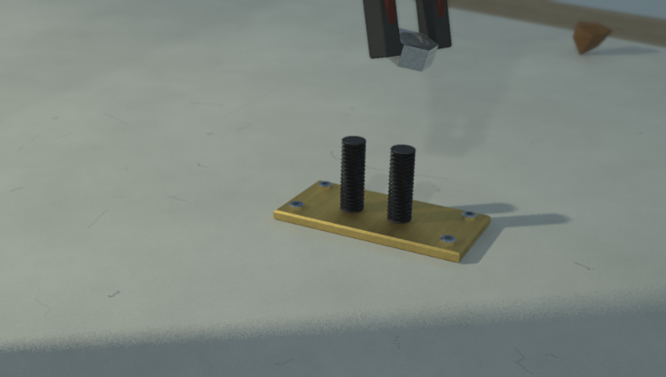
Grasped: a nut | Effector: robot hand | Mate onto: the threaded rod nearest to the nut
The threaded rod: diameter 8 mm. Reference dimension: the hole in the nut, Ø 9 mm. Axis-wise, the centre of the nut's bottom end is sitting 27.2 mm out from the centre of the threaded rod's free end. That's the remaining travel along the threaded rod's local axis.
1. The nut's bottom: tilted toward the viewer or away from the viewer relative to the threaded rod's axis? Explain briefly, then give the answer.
Bottom at (407, 60)
10 mm back along its center line: (417, 28)
If it were straight, that would be at (409, 26)
The difference has a component of 0.9 px toward the viewer
At about 0.67 px/mm, that's 0.9 / 0.67 = 1.3 mm
Its top leans asin(1.3 / 10) = 7° that way, so its bottom points away from the viewer
Final answer: away
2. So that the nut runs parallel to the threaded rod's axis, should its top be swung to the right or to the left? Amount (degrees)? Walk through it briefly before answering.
Bottom at (407, 60)
10 mm back along its center line: (417, 28)
If it were straight, that would be at (409, 26)
The difference has a component of 8.6 px to the right
At about 3.53 px/mm, that's 8.6 / 3.53 = 2.4 mm
Its top leans asin(2.4 / 10) = 14° that way, so its bottom points to the left
Final answer: left, 14°
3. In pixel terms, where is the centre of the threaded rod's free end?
(403, 148)
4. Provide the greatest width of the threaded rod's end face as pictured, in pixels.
25 px
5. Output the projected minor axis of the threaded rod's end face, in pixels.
8 px
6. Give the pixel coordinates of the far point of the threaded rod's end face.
(403, 144)
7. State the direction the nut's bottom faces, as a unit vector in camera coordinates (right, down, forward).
[-0.25, 0.82, 0.52]
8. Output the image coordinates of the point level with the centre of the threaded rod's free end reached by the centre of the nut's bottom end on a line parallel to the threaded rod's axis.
(402, 148)
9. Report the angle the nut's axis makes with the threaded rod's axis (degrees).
16°
